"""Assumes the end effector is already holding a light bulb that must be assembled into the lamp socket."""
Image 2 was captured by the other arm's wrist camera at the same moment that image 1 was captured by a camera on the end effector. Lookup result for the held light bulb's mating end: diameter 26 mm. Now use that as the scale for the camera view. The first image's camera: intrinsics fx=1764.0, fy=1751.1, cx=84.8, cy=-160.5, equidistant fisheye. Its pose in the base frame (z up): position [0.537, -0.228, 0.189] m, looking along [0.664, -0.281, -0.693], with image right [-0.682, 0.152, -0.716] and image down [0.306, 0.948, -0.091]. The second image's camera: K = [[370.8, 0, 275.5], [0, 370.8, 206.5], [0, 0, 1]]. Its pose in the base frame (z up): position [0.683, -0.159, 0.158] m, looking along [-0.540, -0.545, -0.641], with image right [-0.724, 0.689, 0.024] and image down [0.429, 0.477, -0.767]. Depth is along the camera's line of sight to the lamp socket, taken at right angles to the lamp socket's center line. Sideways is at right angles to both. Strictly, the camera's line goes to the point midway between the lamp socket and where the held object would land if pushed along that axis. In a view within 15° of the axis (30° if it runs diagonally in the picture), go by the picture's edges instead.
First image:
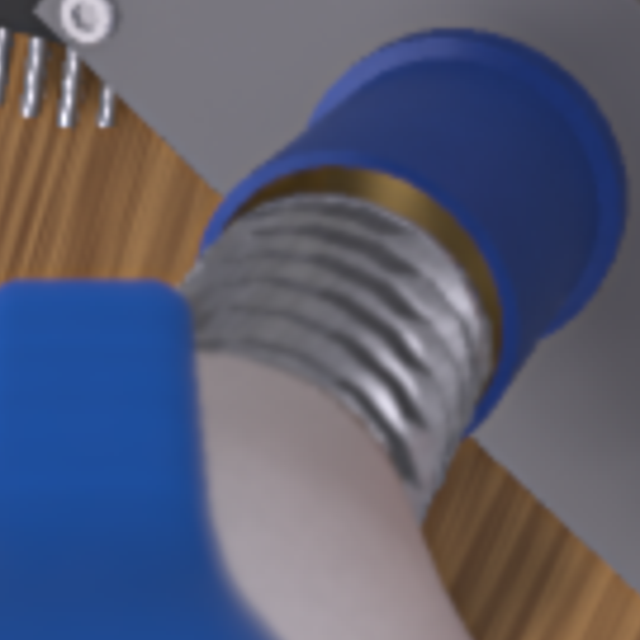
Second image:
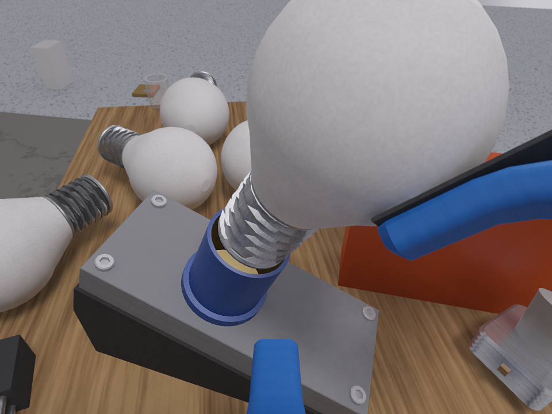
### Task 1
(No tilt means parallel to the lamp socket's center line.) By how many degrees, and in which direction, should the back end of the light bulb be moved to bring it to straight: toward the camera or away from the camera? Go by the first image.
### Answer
2°, toward the camera

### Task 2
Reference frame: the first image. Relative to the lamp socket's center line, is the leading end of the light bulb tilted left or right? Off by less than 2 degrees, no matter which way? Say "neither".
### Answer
Left

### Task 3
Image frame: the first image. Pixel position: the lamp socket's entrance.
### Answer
(351, 312)

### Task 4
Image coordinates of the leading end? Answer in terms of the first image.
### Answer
(342, 323)

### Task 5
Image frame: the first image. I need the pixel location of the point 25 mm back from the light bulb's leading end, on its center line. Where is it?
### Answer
(238, 498)

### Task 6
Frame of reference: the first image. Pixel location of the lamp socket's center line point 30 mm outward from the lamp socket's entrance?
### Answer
(191, 479)

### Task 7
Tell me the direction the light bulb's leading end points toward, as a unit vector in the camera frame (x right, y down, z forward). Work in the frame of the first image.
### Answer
[0.41, -0.28, 0.87]

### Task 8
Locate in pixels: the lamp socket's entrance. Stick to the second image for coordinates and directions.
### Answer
(250, 239)

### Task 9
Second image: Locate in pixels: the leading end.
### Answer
(252, 235)

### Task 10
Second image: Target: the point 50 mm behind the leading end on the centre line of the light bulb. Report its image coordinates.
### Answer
(345, 129)

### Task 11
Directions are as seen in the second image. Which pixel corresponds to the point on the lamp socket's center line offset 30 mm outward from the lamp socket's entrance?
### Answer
(285, 176)

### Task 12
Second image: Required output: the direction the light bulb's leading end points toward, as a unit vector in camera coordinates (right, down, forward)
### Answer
[-0.48, 0.55, 0.69]

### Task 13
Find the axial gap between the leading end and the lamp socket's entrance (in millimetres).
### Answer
2 mm

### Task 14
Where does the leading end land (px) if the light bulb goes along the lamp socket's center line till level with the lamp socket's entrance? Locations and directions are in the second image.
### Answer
(250, 239)

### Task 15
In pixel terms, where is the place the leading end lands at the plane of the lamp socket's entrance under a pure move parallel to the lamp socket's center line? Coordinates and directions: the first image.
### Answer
(352, 312)
